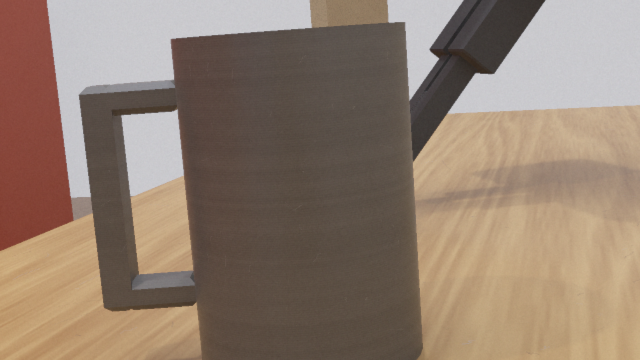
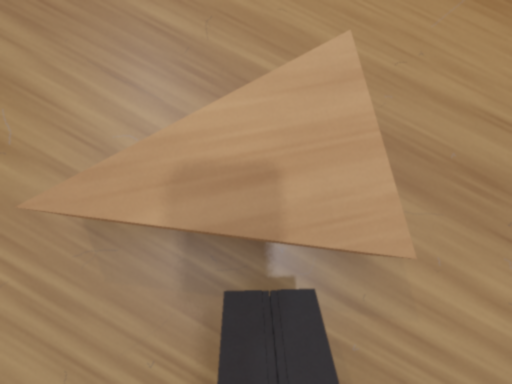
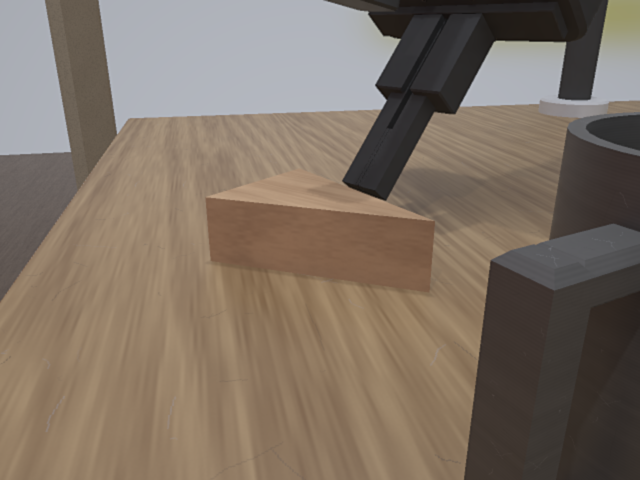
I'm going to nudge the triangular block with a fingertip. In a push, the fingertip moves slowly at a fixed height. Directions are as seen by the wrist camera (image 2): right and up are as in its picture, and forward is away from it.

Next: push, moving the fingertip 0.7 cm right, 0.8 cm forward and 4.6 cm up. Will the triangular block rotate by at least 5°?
Yes.

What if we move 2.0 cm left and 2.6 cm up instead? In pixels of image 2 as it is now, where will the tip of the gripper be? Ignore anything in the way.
(204, 220)

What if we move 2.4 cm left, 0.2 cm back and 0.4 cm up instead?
(190, 294)
